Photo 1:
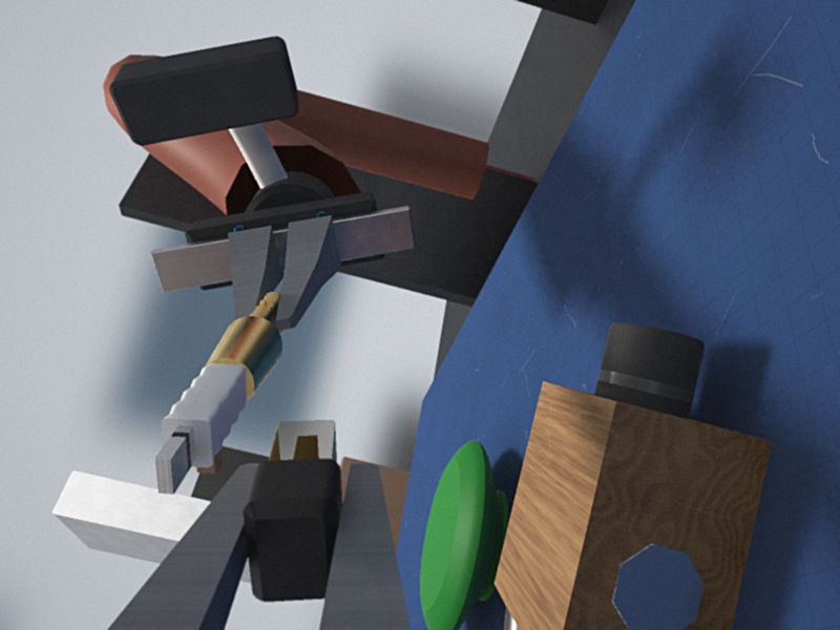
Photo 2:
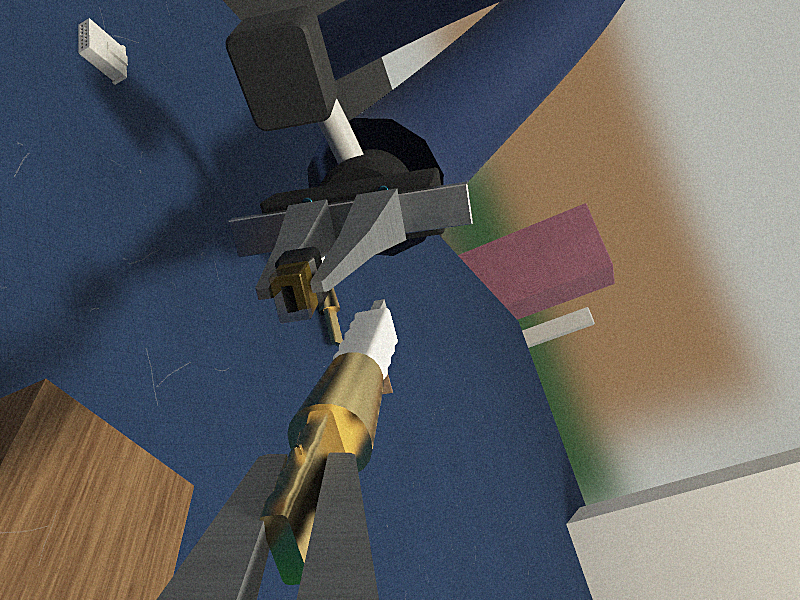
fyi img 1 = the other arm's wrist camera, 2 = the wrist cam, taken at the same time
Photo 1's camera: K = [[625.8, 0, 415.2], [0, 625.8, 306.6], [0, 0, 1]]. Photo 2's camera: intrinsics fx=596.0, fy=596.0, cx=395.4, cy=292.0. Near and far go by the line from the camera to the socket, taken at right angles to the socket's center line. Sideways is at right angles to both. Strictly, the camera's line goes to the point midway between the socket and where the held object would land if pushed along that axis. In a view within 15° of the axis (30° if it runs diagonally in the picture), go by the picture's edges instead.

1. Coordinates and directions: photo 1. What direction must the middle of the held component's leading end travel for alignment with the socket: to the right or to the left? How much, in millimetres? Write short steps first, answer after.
Tip at (164, 477), socket at (309, 456)
Gap along the axis ≈ 4.8 mm
Pushed straight in, it lands at (155, 493)
Its miss has a component of 133.0 px to the left
Scale that way ≈ 5.91 px/mm
Offset = 133.0 / 5.91 = 22.5 mm
Answer: 22.5 mm right
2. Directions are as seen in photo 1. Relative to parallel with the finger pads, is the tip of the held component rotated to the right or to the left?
Left
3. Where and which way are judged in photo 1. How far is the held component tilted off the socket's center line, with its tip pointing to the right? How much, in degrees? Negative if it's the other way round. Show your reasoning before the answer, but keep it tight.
Tip at (164, 477)
50 mm back along its center line: (241, 361)
If it were straight, that would be at (224, 360)
The difference has a component of 17.4 px to the right
At about 4.03 px/mm, that's 17.4 / 4.03 = 4.3 mm
Its rear end leans asin(4.3 / 50) = 5° that way, so its tip points to the left
Answer: -5
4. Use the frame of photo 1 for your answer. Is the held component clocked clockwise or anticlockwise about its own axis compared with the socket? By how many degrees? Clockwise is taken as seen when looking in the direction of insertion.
3° anticlockwise
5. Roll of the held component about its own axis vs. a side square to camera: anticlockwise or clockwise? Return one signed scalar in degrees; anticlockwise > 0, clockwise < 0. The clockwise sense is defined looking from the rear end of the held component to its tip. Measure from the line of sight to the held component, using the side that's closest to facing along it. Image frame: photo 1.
-32
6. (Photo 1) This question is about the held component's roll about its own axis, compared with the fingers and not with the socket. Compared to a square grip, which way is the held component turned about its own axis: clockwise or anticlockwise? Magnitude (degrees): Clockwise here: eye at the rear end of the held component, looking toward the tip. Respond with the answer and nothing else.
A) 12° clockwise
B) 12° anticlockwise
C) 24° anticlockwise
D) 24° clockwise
B
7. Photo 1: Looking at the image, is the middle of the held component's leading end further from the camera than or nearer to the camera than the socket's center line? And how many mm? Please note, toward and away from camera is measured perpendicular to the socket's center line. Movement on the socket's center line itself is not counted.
15.5 mm further
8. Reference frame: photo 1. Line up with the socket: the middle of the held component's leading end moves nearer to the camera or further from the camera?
Nearer
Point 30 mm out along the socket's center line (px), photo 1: (321, 378)
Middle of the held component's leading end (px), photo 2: (382, 312)
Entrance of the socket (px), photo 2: (289, 299)
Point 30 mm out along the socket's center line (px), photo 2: (262, 342)
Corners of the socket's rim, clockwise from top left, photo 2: (280, 286), (292, 285), (298, 311), (287, 313)
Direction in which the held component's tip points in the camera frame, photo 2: [0.14, -0.36, 0.92]
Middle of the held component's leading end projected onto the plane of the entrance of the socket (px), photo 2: (384, 305)
